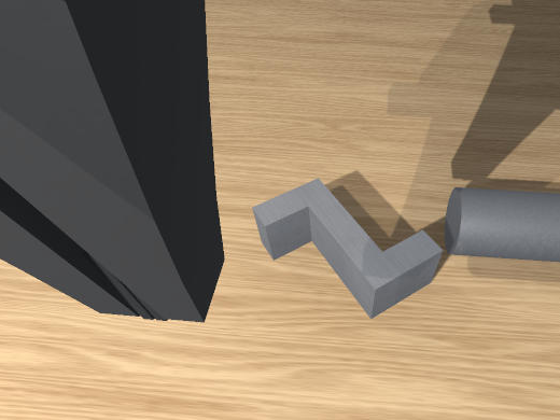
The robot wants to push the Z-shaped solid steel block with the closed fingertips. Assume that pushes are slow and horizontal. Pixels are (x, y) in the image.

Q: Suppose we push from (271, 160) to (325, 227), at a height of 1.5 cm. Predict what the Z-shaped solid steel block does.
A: It slides along with almost no turn.
